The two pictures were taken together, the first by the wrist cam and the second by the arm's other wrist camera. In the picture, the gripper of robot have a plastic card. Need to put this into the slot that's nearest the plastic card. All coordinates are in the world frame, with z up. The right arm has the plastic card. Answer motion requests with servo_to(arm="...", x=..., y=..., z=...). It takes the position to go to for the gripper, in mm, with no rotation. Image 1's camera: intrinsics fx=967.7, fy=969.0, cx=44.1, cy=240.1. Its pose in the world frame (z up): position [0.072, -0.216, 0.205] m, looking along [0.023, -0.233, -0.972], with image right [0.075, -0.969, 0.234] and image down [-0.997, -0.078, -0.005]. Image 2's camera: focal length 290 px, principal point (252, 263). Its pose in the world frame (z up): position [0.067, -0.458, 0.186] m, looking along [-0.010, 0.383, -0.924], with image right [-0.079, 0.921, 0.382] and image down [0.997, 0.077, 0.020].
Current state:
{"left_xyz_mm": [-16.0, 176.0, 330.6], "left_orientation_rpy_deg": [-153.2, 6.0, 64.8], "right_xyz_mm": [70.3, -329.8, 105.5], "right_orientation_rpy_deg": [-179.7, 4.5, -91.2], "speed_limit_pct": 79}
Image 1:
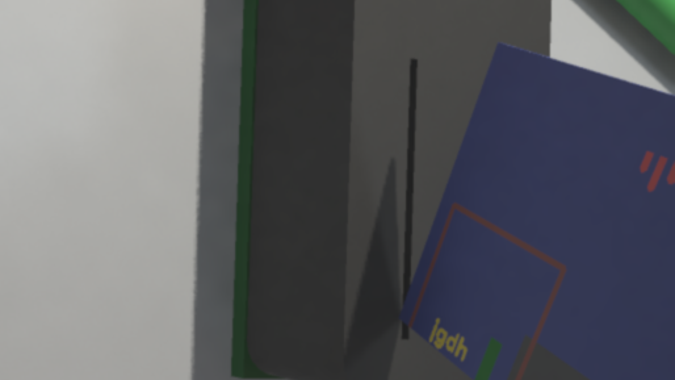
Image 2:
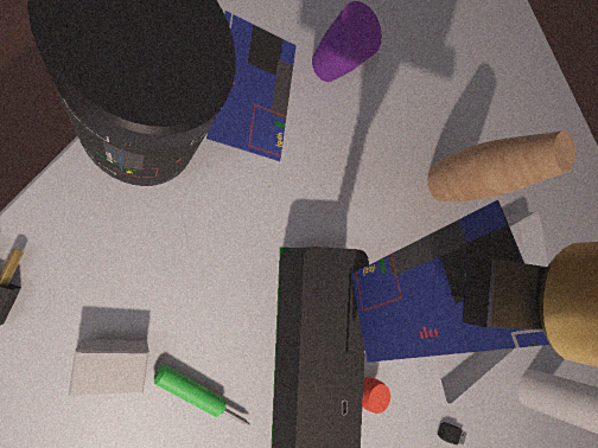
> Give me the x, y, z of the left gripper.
[-16.0, 176.0, 330.6]
